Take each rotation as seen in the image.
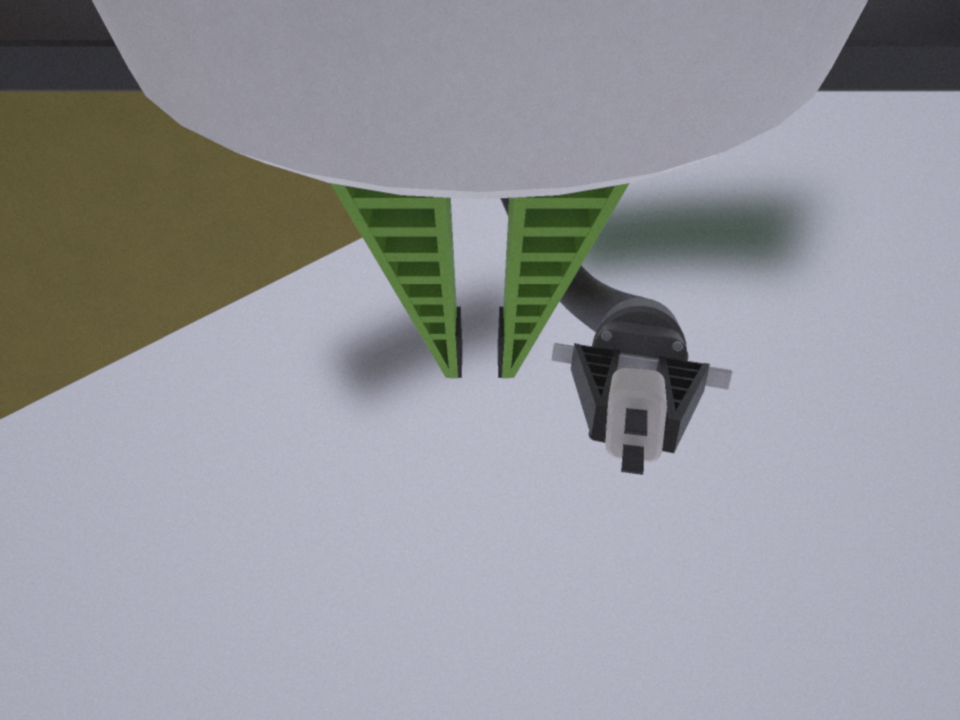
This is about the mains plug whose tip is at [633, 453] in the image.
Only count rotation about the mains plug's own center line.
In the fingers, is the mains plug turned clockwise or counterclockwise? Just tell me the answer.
Counterclockwise
